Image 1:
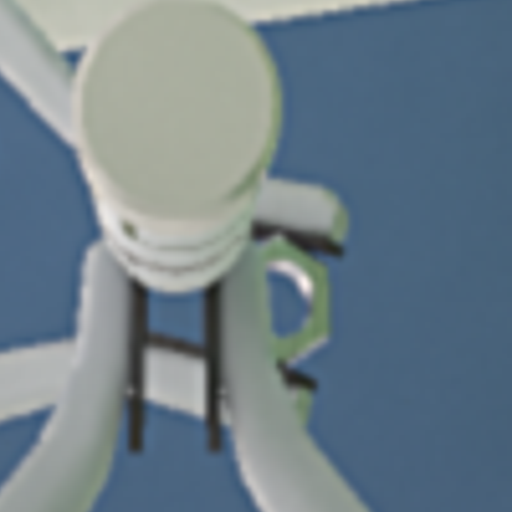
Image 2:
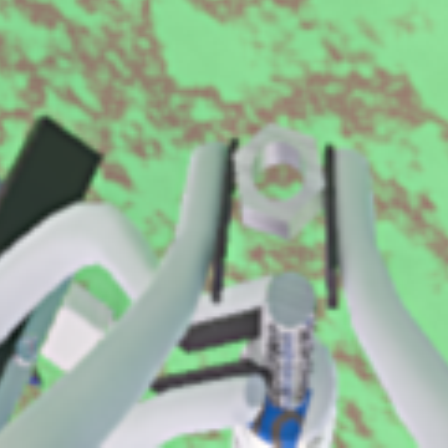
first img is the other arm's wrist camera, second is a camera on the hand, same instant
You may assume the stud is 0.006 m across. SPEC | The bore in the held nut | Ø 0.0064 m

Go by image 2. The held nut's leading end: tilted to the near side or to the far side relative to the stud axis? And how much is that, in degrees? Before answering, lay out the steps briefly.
Leading end at x=280, y=191
10 mm back along its center line: x=277, y=149
If it were straight, that would be at x=281, y=147
The difference has a component of 2.2 px to the near side
At about 9.12 px/mm, that's 2.2 / 9.12 = 0.2 mm
Its back end leans asin(0.2 / 10) = 1° that way, so its leading end points to the far side
So: 1 degree to the far side
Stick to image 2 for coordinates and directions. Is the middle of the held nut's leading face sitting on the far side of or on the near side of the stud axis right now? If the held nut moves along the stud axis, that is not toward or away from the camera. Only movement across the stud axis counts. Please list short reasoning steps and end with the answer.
Leading end at x=280, y=191, stud at x=290, y=299
Gap along the axis ≈ 0.9 mm
Pushed straight on, it lands at x=280, y=194
Its miss has a component of 104.0 px to the far side
Scale that way ≈ 9.62 px/mm
Offset = 104.0 / 9.62 = 10.8 mm
So: Far side
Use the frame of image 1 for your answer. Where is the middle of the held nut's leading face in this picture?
x=280, y=298
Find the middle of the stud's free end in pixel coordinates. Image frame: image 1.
x=176, y=242
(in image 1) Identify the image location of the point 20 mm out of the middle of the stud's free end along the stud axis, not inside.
x=176, y=268
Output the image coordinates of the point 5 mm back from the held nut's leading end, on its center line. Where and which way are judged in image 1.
x=275, y=306
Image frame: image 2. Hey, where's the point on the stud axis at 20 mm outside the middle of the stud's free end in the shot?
x=295, y=213
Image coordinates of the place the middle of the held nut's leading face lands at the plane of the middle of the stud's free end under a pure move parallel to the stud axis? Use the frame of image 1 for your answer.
x=280, y=297
